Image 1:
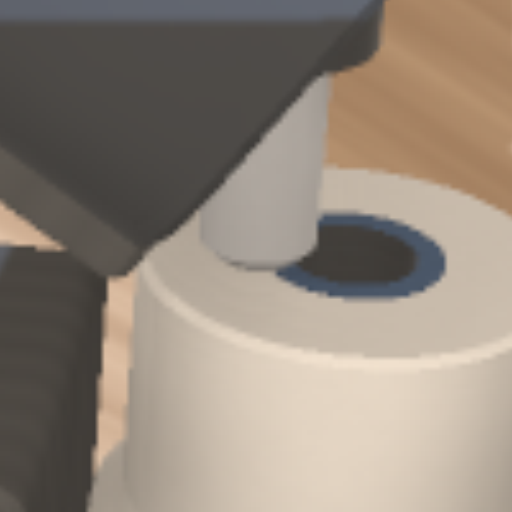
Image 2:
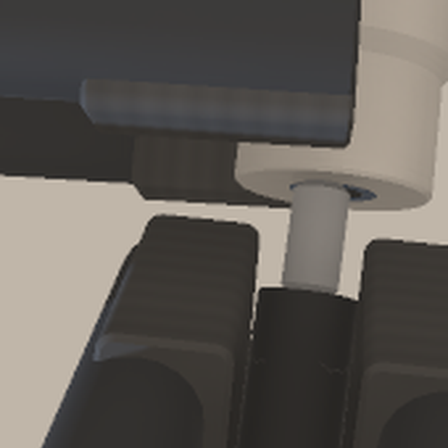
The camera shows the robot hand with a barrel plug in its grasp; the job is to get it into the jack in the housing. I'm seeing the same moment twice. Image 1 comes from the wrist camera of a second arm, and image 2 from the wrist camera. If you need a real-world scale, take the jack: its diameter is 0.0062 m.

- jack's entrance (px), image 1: (352,255)
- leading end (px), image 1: (256,251)
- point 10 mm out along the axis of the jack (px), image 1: (373,58)
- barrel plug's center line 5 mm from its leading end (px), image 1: (263,154)
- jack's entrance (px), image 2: (332,191)
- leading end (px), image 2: (323,183)
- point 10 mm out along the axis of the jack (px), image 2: (322,290)
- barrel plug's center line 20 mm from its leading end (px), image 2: (295,392)
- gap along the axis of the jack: 0.2 mm
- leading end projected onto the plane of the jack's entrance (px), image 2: (323,181)
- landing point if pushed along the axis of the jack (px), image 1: (256,255)
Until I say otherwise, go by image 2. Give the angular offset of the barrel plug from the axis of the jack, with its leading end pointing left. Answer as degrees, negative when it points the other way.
-1
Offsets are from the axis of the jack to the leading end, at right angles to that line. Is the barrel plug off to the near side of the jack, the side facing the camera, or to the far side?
near
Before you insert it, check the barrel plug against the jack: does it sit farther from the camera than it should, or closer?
Closer
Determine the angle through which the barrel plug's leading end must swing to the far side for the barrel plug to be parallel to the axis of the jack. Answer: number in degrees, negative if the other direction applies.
-1
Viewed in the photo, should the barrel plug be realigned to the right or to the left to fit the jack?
Right
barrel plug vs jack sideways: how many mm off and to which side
1.0 mm, left
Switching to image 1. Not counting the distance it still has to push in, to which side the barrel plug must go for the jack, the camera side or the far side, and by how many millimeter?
To the far side, 1.0 mm.
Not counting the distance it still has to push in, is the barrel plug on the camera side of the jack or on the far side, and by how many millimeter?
On the camera side, 1.0 mm.
